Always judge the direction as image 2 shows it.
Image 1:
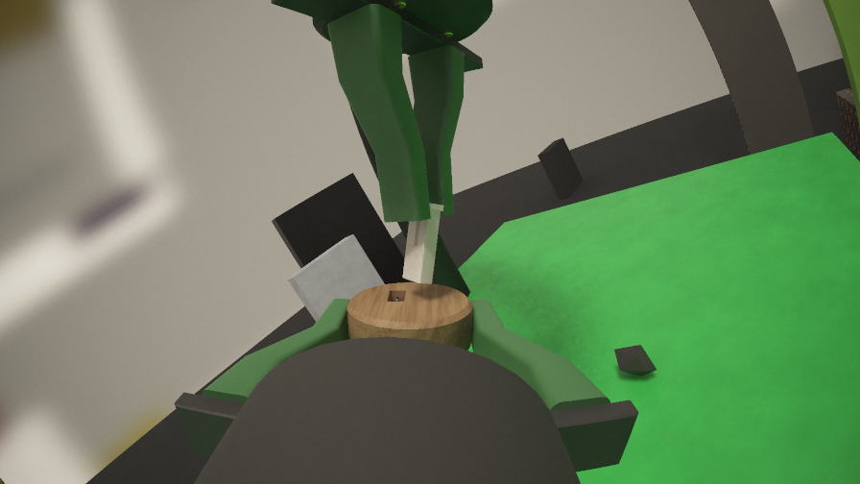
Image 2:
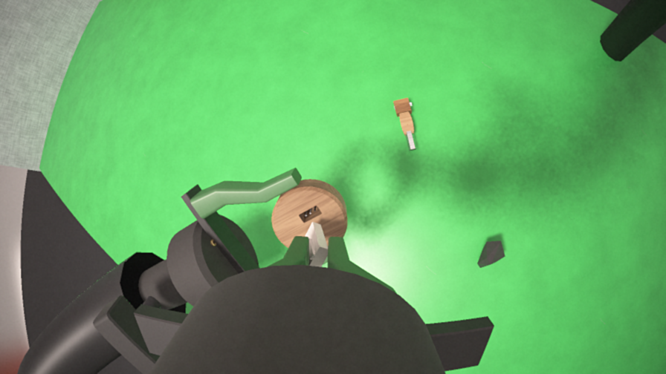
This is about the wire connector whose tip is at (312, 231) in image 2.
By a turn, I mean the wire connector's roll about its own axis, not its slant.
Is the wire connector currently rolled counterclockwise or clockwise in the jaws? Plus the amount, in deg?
clockwise, 25.5°
